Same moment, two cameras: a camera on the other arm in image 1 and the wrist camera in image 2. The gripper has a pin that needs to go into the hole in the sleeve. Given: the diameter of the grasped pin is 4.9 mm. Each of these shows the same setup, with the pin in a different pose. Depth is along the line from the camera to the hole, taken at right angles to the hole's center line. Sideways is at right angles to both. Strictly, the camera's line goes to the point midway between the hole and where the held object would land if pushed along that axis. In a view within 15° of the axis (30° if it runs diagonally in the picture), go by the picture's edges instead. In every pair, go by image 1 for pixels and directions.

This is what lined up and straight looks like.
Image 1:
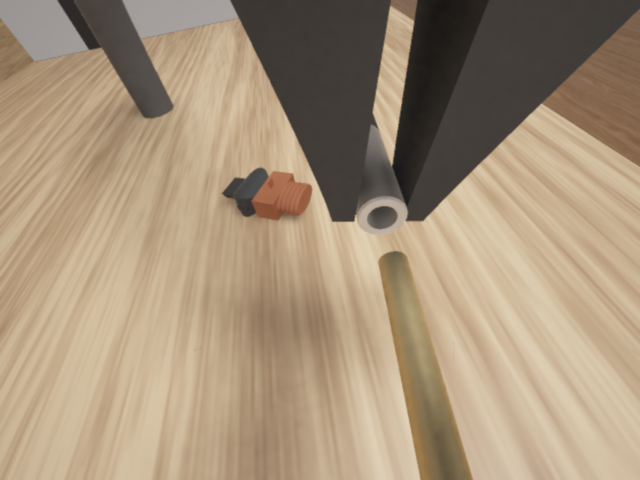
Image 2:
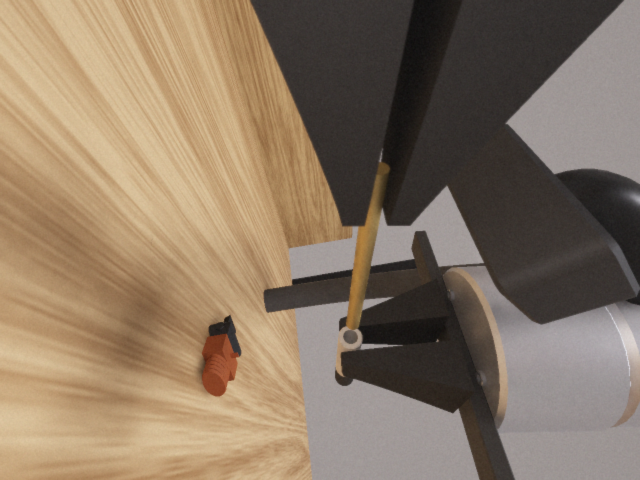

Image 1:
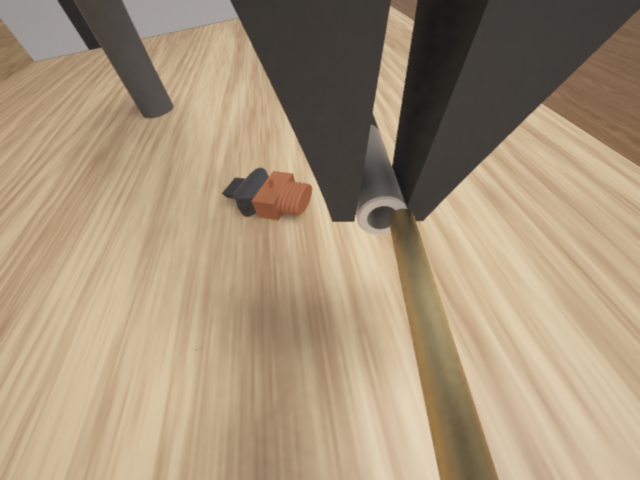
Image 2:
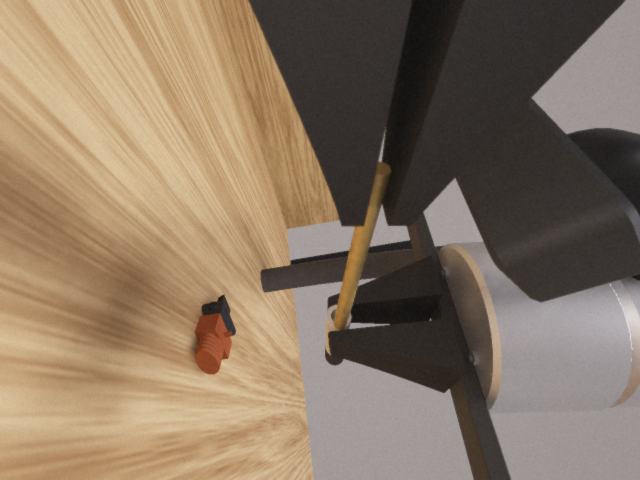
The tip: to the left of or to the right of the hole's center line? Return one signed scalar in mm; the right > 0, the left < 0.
3
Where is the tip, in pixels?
[401, 218]
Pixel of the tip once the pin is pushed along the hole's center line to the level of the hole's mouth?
[400, 216]

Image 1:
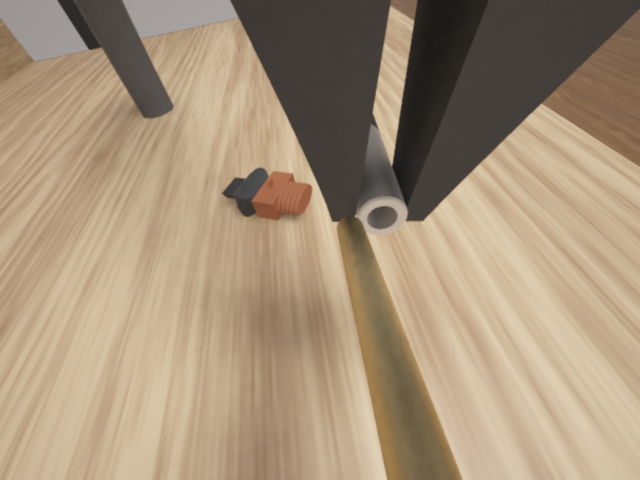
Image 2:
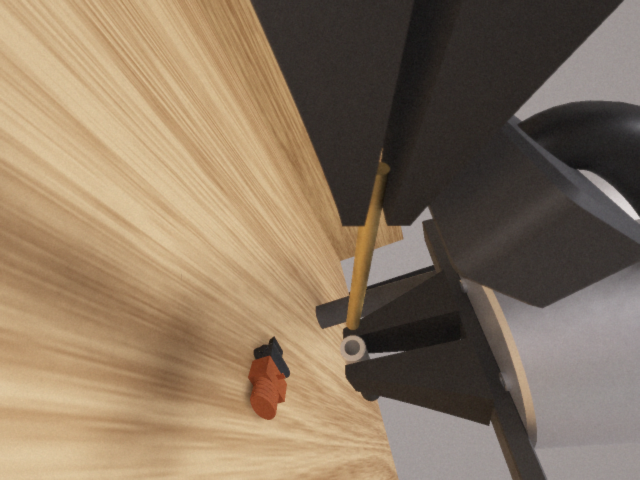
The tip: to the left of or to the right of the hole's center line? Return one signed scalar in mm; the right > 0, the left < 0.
-6
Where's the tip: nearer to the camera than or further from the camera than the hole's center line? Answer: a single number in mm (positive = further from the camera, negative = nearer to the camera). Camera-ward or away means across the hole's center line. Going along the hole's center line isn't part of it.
-3
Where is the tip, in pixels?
[350, 228]
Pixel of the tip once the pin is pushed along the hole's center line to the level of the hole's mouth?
[348, 211]
